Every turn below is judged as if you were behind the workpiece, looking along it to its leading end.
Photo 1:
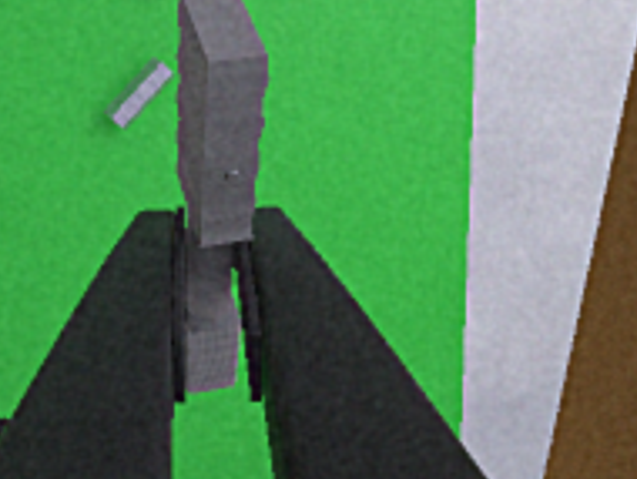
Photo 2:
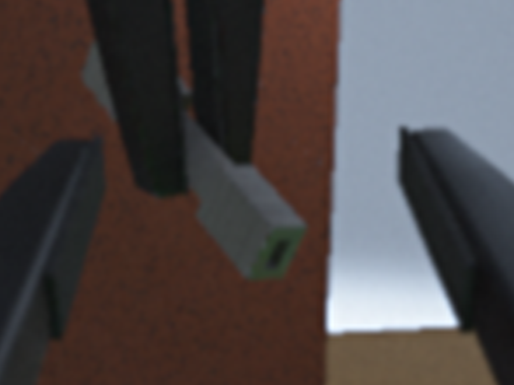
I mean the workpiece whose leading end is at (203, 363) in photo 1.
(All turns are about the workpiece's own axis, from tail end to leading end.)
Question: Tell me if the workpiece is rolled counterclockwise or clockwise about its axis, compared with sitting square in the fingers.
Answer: Counterclockwise

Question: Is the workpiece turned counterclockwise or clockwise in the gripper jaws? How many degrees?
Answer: Counterclockwise, 12°
